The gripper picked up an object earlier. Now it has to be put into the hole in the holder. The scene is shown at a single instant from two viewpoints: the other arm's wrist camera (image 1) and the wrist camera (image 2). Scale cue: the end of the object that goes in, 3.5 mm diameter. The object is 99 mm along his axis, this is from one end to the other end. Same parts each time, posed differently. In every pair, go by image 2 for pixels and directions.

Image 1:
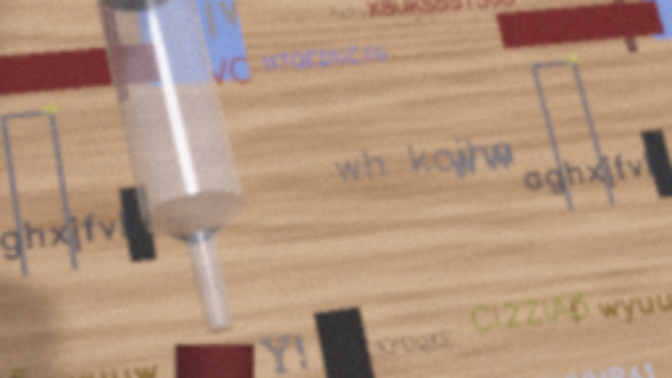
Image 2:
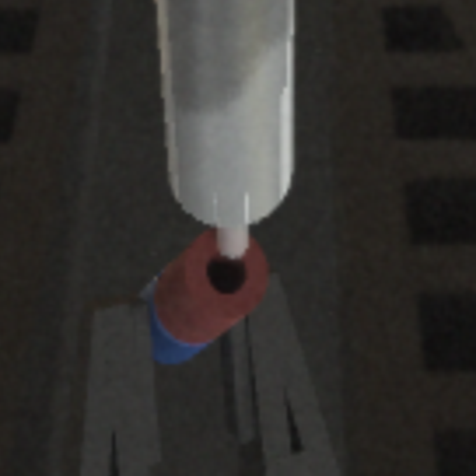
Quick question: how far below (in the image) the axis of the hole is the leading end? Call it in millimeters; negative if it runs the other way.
-2
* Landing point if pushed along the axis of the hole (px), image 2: (228, 248)

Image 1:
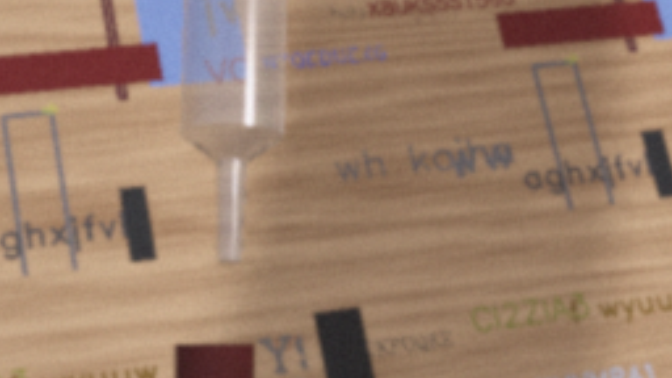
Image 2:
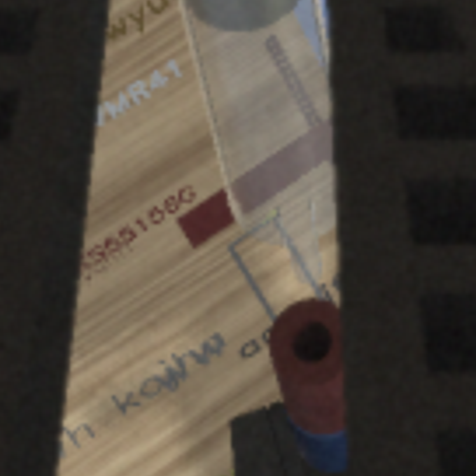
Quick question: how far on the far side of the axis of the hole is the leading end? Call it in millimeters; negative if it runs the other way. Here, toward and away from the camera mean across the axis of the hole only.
3
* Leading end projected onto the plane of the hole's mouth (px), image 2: (317, 310)

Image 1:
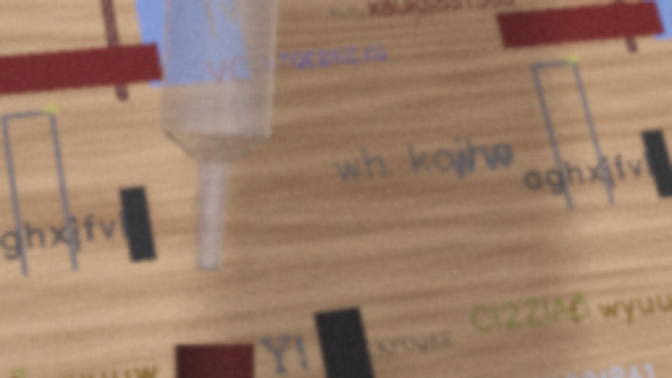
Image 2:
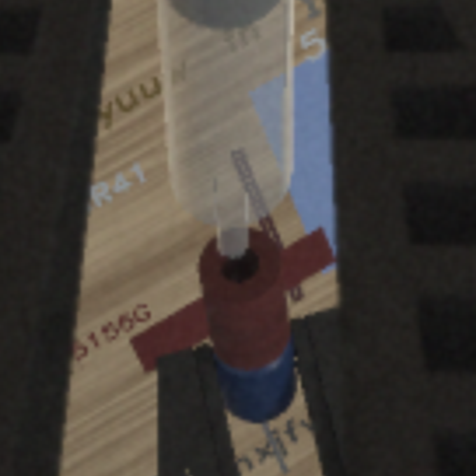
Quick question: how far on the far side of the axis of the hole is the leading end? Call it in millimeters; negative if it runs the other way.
-3
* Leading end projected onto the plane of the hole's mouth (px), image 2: (240, 291)

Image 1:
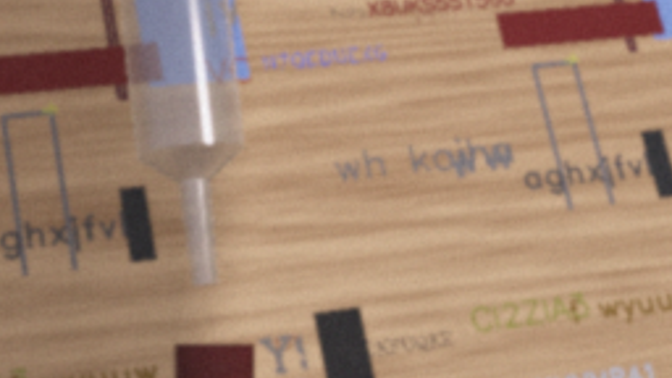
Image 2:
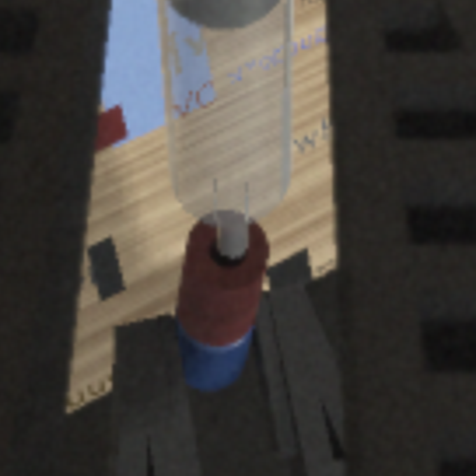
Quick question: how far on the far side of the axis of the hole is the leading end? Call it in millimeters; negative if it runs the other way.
-3
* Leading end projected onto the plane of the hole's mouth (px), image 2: (226, 275)
